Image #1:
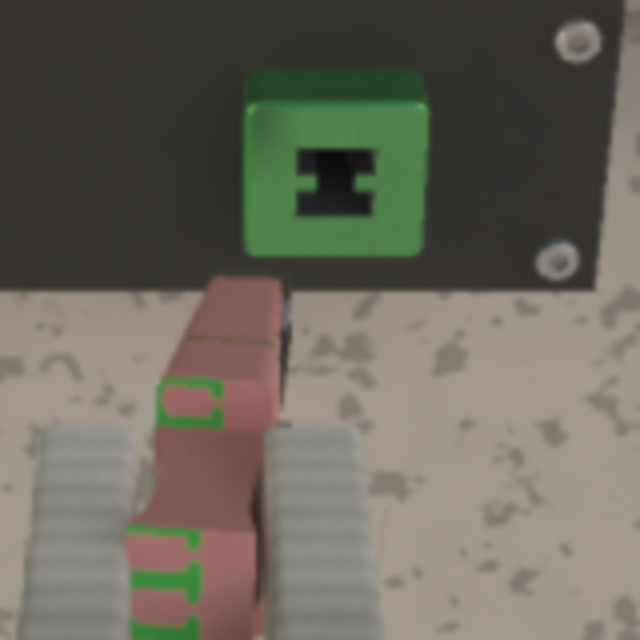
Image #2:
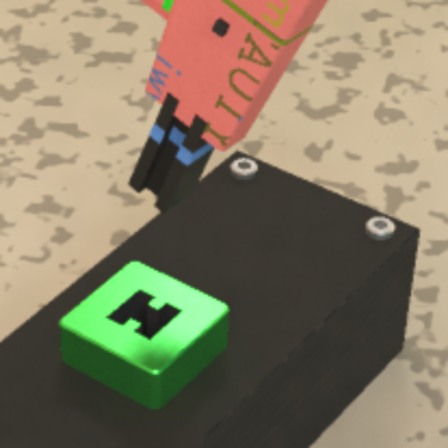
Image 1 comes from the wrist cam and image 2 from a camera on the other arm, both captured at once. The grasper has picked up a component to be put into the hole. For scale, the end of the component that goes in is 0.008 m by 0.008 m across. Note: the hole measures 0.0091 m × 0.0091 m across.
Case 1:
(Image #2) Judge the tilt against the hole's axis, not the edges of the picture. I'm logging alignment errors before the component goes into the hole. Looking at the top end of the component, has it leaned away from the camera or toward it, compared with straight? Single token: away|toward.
toward

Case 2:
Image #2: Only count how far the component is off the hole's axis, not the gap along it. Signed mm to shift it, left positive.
2.4 mm

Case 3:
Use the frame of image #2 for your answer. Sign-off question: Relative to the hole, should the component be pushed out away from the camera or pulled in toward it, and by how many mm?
In toward the camera, 10.5 mm

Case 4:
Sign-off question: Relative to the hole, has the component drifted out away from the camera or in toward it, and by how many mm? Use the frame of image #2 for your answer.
Out away from the camera, 10.5 mm

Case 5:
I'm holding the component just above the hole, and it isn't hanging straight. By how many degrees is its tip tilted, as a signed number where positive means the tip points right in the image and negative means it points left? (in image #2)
-18.0°

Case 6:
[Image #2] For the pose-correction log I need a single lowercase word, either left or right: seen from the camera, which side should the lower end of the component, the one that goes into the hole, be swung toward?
right

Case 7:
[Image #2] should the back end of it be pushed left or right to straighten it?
left
